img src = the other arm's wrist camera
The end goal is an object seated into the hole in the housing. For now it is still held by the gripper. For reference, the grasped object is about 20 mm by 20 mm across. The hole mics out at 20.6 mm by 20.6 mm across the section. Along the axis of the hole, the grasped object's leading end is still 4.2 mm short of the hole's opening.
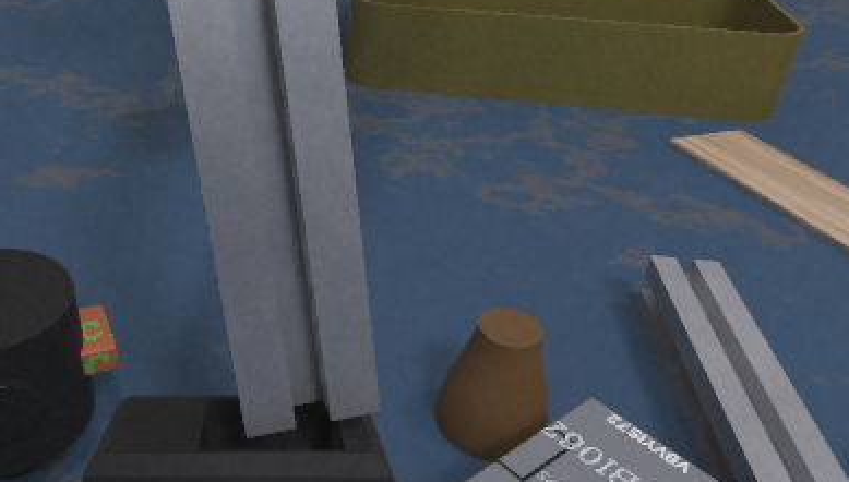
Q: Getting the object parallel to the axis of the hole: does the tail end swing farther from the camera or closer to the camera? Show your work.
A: If it were straight, the object would be seen about 72° from end-on
It's seen about 57° from end-on
Its tail end leans 72 - 57 = 15° closer to the camera, so its leading end points farther from the camera
Final answer: Farther
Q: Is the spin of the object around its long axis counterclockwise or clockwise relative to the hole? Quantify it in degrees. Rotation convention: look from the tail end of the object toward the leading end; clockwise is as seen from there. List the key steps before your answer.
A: Across its leading end, its midline runs from [239, 400] to [364, 375]
Matched to the hole, that would run from [238, 396] to [365, 379]
So it's rolled about 6° counterclockwise
Final answer: 6 degrees counterclockwise
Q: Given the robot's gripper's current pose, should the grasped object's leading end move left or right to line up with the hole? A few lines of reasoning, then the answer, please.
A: Leading end at [301, 387], hole at [270, 423]
Gap along the axis ≈ 4.2 mm
Pushed straight in, it lands at [301, 413]
Its miss has a component of 31.1 px right
Scale that way ≈ 6.46 px/mm
Offset = 31.1 / 6.46 = 4.8 mm
Final answer: Left
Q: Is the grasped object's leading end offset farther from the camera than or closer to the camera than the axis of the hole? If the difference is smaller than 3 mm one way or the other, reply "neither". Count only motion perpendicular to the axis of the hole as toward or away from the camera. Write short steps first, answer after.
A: Leading end at [301, 387], hole at [270, 423]
Gap along the axis ≈ 4.2 mm
Pushed straight in, it lands at [301, 413]
Its miss has a component of 10.2 px farther from the camera
Scale that way ≈ 2.31 px/mm
Offset = 10.2 / 2.31 = 4.4 mm
Final answer: Farther
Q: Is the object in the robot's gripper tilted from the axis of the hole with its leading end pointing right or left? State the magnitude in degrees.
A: 8 degrees right
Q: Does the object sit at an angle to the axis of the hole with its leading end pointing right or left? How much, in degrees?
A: 8 degrees right
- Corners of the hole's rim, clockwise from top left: [206, 400], [332, 400], [345, 450], [198, 450]
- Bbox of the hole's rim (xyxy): [198, 400, 345, 450]
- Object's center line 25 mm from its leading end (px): [280, 242]
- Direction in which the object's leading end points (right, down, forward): [0.14, 0.92, 0.36]
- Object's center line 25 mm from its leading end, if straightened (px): [302, 229]
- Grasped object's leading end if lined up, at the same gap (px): [270, 396]
